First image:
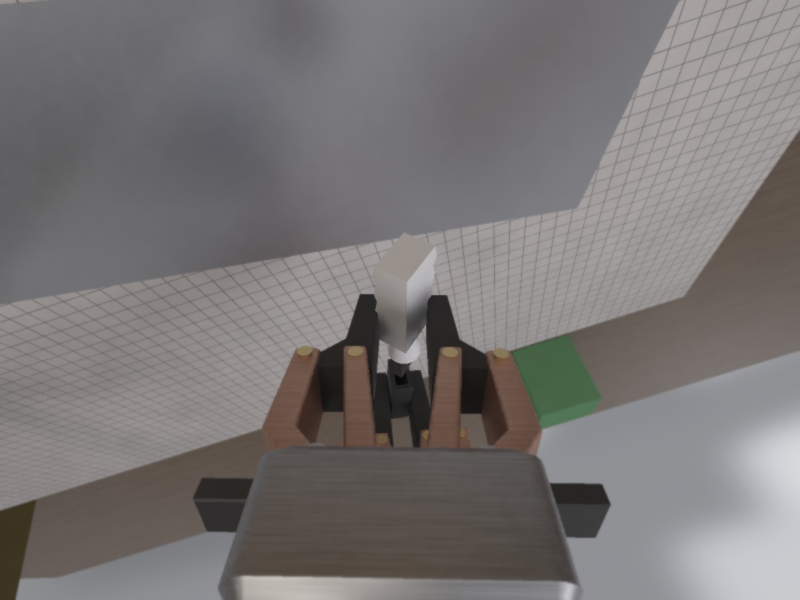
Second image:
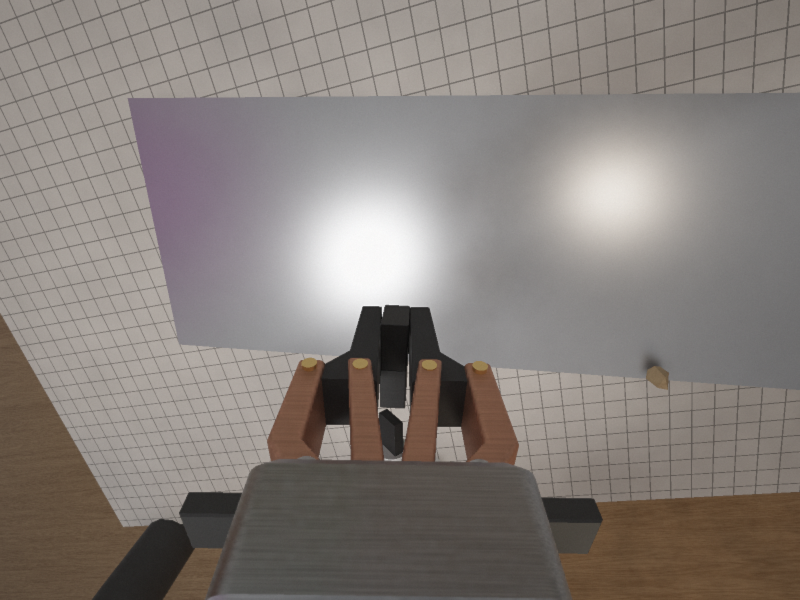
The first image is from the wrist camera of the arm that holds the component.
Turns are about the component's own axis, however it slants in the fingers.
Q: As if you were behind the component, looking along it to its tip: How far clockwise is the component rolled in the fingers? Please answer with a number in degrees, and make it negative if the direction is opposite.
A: 31

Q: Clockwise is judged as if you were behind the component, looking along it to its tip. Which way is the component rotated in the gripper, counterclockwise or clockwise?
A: clockwise

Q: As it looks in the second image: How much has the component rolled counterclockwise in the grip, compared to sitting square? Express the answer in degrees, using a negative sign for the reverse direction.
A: 31

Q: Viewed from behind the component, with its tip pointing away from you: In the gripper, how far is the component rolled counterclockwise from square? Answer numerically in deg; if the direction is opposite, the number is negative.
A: -31
